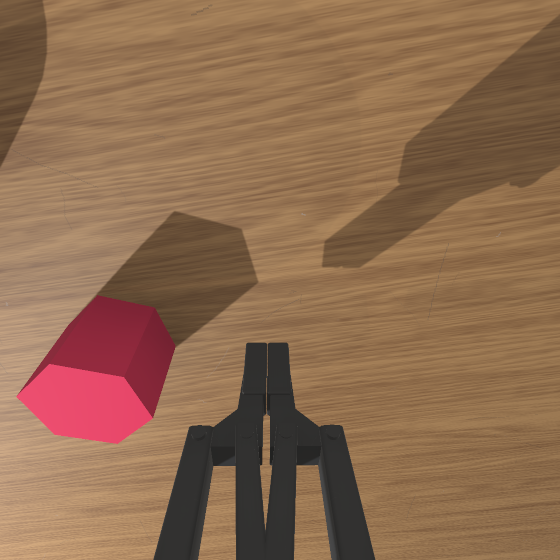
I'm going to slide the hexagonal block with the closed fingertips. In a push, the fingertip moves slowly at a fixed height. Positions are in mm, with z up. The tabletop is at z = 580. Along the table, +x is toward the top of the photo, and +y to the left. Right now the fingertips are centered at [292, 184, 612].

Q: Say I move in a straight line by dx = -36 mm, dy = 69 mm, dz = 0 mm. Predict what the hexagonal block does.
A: It slides, and turns clockwise by about 40° (seen from above).

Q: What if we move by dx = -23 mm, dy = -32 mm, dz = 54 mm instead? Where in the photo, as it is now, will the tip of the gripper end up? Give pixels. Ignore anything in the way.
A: [361, 518]

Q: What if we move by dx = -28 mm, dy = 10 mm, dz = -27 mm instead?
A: [249, 354]

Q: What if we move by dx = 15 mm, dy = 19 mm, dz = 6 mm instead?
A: [218, 337]
